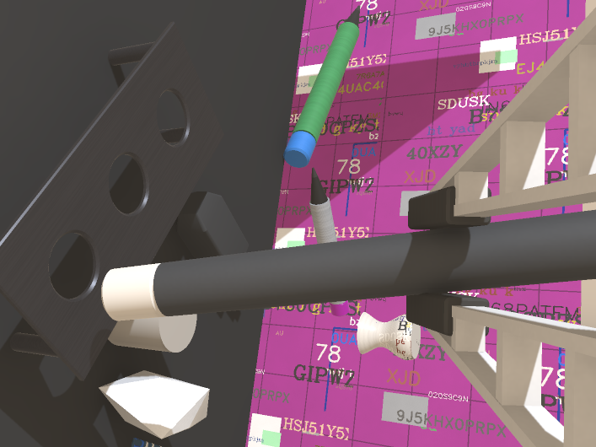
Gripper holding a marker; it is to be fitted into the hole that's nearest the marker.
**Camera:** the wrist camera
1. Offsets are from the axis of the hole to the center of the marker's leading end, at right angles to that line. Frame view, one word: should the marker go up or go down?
up
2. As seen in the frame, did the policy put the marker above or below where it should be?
Below
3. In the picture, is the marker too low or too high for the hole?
It's too low in the picture.
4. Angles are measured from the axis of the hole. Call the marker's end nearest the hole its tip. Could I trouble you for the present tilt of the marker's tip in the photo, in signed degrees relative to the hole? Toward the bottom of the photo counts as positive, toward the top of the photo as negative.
+9°
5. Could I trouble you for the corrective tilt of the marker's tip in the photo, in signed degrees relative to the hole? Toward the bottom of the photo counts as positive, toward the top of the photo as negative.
-9°
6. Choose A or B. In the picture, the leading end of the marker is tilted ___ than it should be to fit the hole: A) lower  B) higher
A
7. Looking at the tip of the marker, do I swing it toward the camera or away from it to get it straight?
Away
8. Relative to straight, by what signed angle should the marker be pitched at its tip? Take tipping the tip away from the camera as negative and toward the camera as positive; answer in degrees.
-8°
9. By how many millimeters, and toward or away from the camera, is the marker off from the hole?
0.7 mm away from the camera.
